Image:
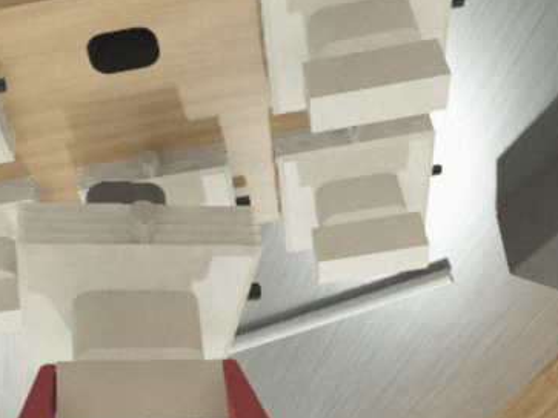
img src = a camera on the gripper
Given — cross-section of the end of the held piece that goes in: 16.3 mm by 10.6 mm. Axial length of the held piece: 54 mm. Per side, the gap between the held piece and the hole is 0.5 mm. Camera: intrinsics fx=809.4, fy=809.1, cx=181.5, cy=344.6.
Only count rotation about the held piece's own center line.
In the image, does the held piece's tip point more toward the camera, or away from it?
away

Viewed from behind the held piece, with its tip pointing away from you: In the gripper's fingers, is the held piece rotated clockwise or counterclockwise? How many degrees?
clockwise, 5 deg

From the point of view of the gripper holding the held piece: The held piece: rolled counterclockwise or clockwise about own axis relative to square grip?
clockwise

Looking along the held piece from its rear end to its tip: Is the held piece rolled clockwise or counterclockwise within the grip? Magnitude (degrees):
clockwise, 5 deg

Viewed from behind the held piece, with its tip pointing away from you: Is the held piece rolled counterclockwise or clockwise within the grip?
clockwise
